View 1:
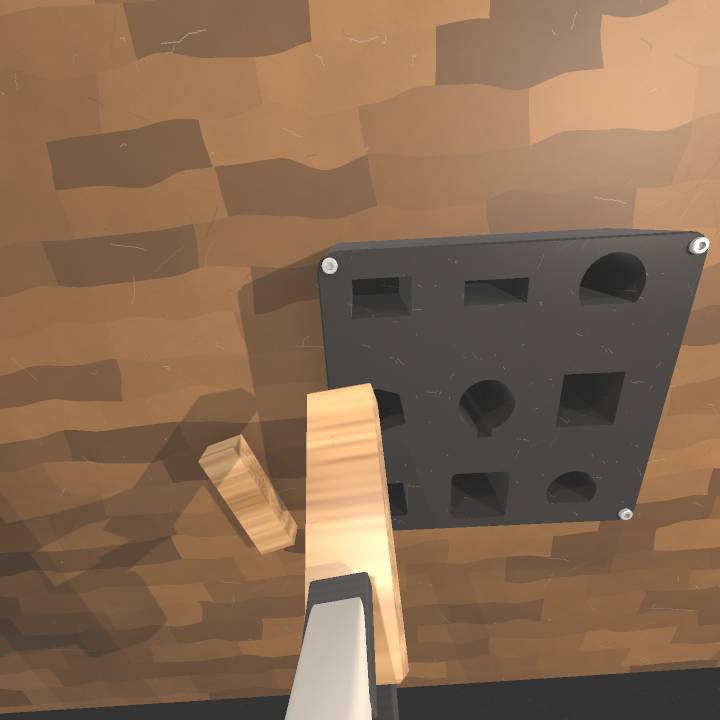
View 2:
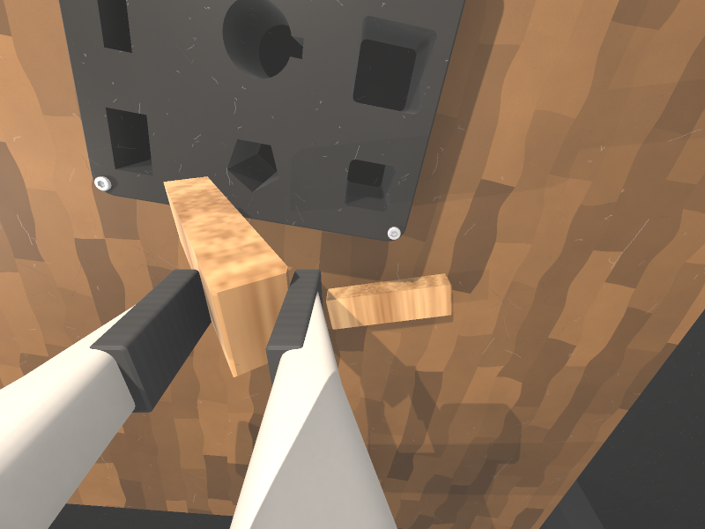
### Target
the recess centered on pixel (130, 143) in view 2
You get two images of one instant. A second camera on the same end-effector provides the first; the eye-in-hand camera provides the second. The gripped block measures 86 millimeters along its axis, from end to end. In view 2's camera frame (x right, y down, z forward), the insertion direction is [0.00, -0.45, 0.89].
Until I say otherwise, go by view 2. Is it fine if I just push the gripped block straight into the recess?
No. Tilt the gripped block's tail end 13° up in the image and 31° away from the camera, pivoting on its tip. Turn it 10° clockwise, as seen from its tail end. Shift the gripped block 32.0 mm up in the image and 22.2 mm away from the camera. Then push it straight in.
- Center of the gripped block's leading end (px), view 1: (343,396)
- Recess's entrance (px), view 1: (381,298)
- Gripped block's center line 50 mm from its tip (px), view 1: (351,533)
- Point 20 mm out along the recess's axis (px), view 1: (384,309)
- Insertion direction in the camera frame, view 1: [-0.01, -0.36, 0.93]
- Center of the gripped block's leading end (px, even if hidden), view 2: (193,208)
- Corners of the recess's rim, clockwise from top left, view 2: (105,107), (146,114), (153,175), (115,169)
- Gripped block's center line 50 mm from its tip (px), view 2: (222,258)
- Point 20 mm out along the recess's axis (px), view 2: (97,149)
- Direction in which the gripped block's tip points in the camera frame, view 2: [-0.54, -0.43, 0.72]
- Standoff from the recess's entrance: 19.9 mm
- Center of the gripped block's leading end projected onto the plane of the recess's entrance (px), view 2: (212,196)
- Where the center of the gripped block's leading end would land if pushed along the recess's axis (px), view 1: (344,376)
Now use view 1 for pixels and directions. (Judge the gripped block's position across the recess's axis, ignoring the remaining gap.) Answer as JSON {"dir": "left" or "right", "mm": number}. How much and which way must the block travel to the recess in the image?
{"dir": "right", "mm": 17.2}
